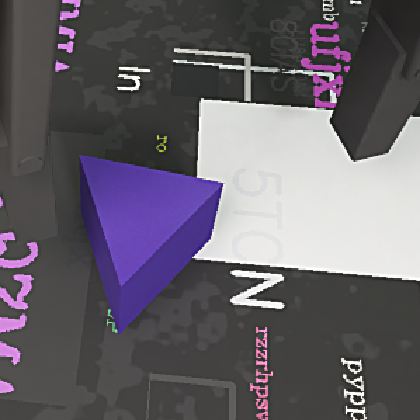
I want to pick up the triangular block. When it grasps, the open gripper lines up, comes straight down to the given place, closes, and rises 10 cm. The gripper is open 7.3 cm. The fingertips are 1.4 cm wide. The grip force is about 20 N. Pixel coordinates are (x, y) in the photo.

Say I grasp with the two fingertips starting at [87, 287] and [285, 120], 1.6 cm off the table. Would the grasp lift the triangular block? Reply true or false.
true
